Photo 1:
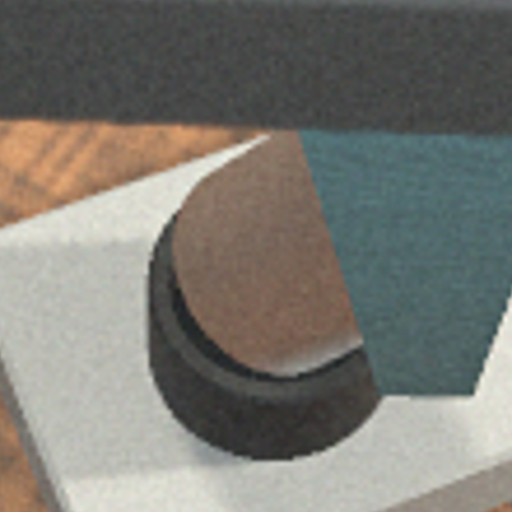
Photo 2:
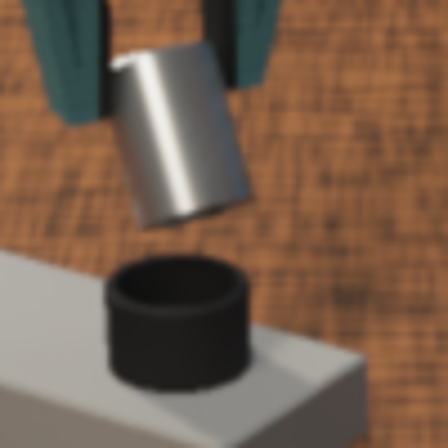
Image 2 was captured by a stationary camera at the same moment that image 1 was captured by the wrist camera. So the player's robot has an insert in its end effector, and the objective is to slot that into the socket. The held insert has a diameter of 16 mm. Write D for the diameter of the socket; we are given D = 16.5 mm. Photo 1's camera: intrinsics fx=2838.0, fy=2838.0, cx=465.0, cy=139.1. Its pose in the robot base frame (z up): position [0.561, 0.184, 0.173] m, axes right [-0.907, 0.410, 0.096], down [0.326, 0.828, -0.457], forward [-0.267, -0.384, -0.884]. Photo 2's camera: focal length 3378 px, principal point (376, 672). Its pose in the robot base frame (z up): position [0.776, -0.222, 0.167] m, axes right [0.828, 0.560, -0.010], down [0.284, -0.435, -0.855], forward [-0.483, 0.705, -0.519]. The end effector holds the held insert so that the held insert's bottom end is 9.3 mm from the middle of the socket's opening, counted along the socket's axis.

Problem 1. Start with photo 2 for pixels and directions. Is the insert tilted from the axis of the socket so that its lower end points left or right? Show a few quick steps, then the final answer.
Lower end at (198, 215)
20 mm back along its center line: (157, 68)
If it were straight, that would be at (192, 72)
The difference has a component of 35.0 px left
At about 7.64 px/mm, that's 35.0 / 7.64 = 4.6 mm
Its top leans asin(4.6 / 20) = 13° that way, so its lower end points right
=> Right
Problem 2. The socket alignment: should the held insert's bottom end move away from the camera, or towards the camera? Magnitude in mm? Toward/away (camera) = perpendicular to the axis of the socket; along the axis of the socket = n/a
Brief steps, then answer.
Photo 2: lower end at (198, 215), socket at (176, 281)
Photo 1: lower end at (267, 267), socket at (277, 282)
Let g be the gap along the axis, d the offset away from photo 2's camera, and s the offset to the right in photo 2
s ≈ 3.2 mm
In photo 2 it looks 8.7 mm out along the axis: 0.91 g + 0.42 d = 8.7
In photo 1 it looks -0.9 mm across the axis (right is positive): 0.91 d - 0.42 s = -0.9
Solving: g = 9.3 mm, d = 0.5 mm
=> Towards, 0.5 mm
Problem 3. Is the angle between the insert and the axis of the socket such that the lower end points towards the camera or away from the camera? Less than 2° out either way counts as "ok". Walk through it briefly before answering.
If it were straight, the insert would be seen about 66° from end-on
It's seen about 96° from end-on
Its top leans 96 - 66 = 30° away from the camera, so its lower end points towards the camera
=> Towards
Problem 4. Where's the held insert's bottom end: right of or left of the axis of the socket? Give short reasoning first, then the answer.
Lower end at (198, 215), socket at (176, 281)
Gap along the axis ≈ 9.3 mm
Pushed straight in, it lands at (200, 279)
Its miss has a component of 24.1 px right
Scale that way ≈ 7.47 px/mm
Offset = 24.1 / 7.47 = 3.2 mm
=> Right
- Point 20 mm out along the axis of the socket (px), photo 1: (288, 163)
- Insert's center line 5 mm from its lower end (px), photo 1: (306, 245)
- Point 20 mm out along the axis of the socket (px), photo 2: (170, 141)
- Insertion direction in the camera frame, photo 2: [0.01, 0.85, 0.52]
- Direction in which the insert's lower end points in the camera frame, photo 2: [0.27, 0.96, 0.04]
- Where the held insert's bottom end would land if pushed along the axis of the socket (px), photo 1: (262, 319)
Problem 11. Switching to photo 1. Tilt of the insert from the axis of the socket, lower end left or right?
Left
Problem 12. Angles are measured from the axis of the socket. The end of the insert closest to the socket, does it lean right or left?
It leans left.
